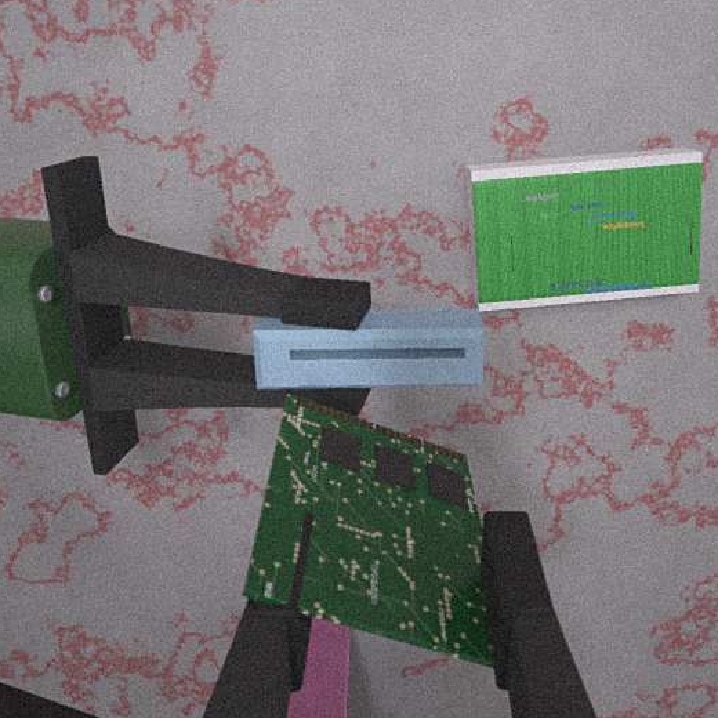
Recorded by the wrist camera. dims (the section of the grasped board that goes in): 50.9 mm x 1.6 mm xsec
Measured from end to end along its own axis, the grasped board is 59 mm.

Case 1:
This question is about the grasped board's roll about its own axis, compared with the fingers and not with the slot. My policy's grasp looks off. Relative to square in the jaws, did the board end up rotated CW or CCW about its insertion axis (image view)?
CW
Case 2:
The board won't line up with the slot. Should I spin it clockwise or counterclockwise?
Spin it 23.8° counterclockwise.
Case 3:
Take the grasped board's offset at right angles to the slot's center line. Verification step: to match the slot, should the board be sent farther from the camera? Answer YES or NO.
NO
